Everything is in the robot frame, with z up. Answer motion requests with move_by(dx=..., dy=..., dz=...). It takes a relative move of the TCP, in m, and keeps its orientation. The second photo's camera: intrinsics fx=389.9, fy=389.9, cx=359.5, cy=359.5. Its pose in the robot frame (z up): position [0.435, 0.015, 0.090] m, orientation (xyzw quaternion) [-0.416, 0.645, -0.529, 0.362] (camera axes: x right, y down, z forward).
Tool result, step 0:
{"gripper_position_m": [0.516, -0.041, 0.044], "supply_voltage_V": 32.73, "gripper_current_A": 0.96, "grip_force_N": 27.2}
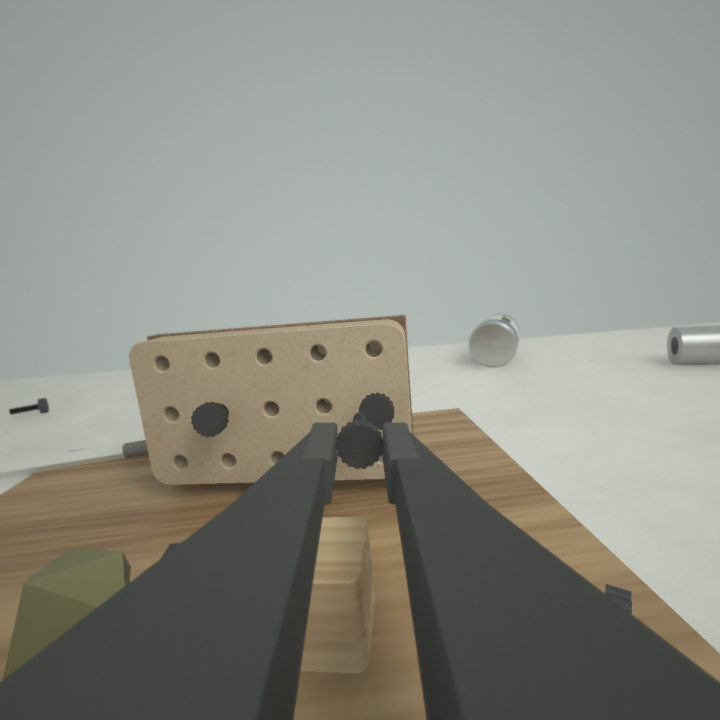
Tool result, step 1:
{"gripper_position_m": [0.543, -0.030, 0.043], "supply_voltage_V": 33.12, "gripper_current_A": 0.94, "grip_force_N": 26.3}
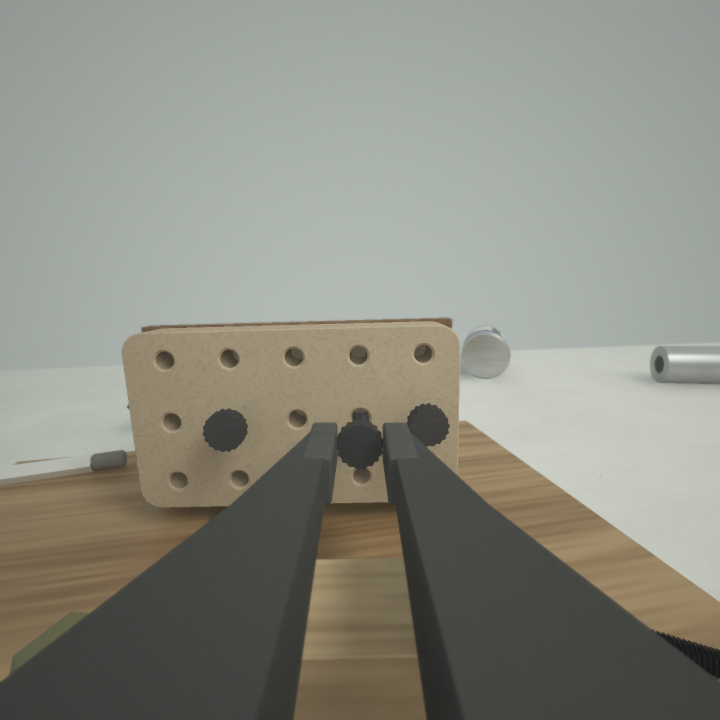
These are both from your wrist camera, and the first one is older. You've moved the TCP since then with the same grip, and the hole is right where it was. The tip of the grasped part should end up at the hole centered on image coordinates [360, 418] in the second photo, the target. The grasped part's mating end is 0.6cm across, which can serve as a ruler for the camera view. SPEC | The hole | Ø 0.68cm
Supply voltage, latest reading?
33.12 V
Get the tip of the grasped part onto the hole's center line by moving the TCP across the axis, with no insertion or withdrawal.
move_by(dx=0.000, dy=0.000, dz=0.000)
